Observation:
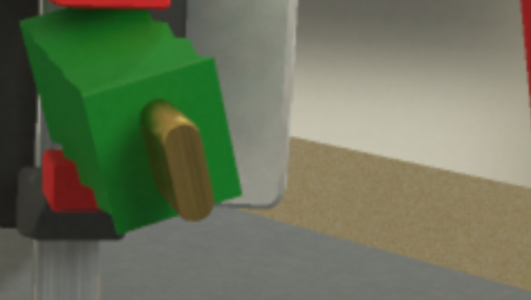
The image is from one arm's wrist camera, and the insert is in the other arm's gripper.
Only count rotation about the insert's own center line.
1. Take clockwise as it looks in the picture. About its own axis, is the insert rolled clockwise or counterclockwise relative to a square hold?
Counterclockwise
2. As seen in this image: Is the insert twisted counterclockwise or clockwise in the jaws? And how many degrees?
17° counterclockwise
